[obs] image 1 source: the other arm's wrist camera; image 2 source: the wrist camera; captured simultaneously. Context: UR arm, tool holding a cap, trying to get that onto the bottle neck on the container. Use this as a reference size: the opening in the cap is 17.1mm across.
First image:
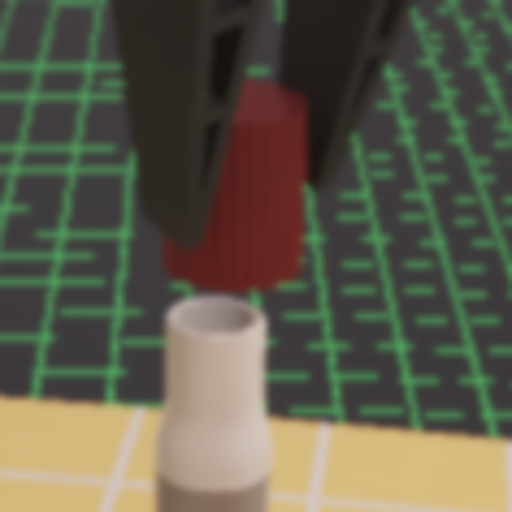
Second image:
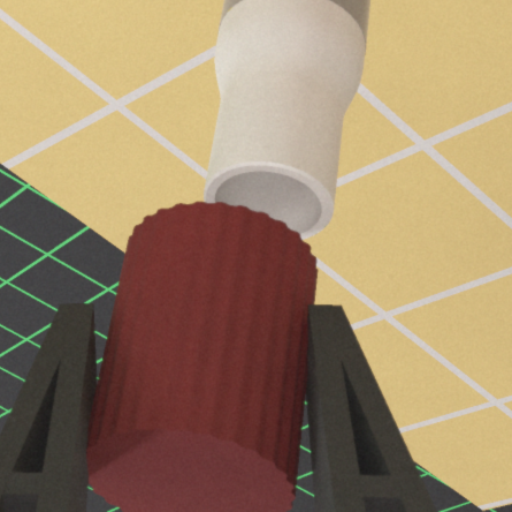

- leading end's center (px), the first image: [232, 264]
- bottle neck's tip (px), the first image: [215, 317]
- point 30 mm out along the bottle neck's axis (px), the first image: [218, 141]
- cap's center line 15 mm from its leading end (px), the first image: [233, 177]
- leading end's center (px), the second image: [221, 260]
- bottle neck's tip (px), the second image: [267, 205]
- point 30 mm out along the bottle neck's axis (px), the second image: [234, 434]
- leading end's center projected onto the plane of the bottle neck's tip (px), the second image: [230, 208]
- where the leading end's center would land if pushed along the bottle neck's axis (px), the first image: [231, 307]
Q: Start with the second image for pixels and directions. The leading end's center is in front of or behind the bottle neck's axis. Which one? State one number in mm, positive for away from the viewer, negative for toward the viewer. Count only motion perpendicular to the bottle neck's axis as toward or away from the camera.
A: 1.8
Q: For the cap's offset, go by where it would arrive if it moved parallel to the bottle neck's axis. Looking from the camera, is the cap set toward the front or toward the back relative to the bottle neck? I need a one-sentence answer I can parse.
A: It is set toward the back.
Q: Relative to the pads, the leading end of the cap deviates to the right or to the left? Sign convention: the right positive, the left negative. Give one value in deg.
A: 8
